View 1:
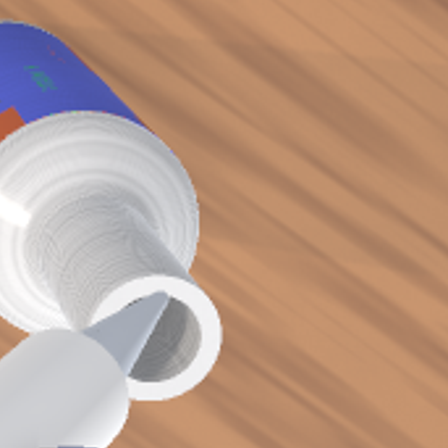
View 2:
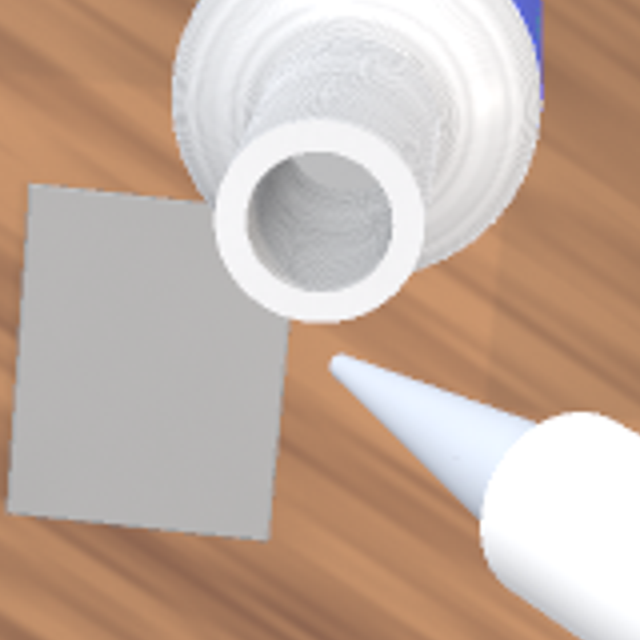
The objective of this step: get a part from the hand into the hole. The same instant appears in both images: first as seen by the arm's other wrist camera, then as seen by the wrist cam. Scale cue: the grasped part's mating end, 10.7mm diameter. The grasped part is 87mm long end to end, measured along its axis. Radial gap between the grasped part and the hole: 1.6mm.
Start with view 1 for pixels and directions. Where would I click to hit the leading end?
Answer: (161, 297)
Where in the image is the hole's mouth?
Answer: (154, 339)
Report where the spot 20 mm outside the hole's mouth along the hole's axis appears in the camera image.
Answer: (193, 396)
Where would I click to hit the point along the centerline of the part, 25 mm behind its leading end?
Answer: (101, 356)
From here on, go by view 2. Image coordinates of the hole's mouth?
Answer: (319, 222)
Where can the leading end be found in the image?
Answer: (340, 365)
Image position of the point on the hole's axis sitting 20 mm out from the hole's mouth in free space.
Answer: (299, 286)
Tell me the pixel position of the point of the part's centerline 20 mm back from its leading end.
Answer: (451, 435)
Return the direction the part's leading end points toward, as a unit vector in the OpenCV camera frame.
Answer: [-0.54, -0.21, 0.82]
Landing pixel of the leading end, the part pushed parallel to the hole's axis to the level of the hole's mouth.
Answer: (348, 328)
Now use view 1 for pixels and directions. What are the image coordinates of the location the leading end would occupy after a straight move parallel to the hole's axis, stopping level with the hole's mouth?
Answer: (141, 271)
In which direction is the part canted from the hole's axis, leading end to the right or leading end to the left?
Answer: Right
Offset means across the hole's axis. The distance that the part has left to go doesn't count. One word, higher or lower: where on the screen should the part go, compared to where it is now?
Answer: lower
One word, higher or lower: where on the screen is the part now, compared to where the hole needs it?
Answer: higher
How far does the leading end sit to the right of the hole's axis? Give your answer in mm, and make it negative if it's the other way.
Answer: -3
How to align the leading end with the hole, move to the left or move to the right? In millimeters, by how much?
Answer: 3 mm right
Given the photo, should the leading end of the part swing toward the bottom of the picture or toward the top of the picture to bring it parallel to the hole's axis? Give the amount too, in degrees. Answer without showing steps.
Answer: 1° up
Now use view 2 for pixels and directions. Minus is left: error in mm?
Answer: 5 mm
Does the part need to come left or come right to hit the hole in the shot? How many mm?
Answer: Left, 5 mm
